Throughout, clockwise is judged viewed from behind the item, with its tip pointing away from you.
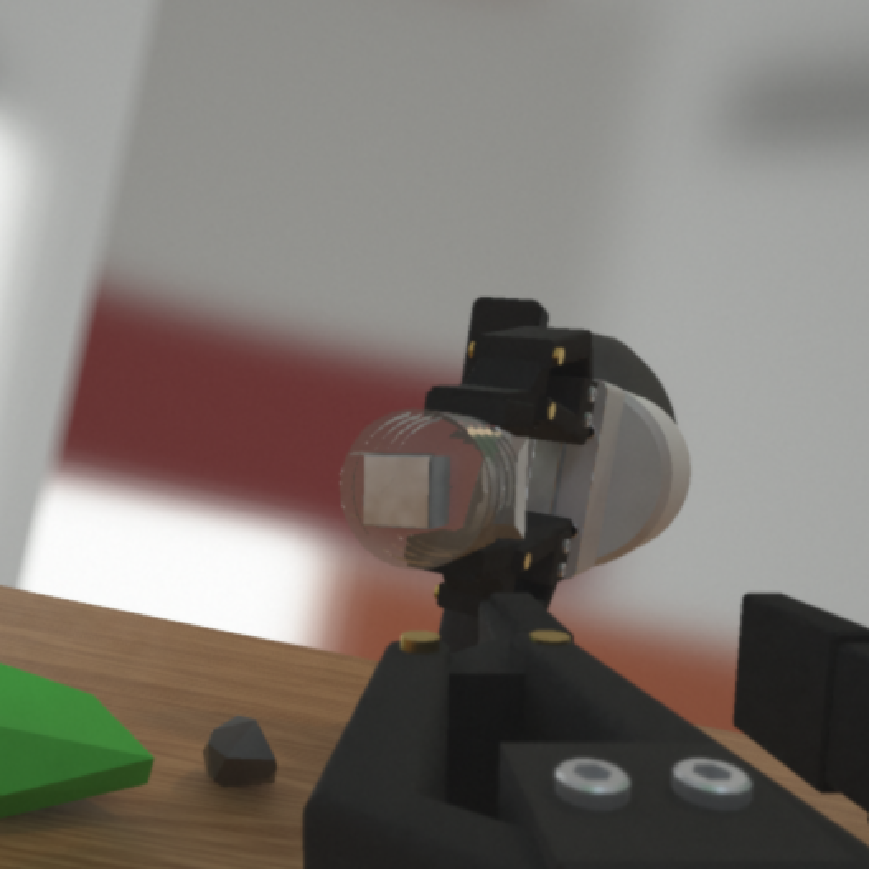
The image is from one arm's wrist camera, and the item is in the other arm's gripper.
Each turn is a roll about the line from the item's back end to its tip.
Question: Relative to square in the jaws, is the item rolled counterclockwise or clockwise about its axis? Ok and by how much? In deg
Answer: 7 deg clockwise
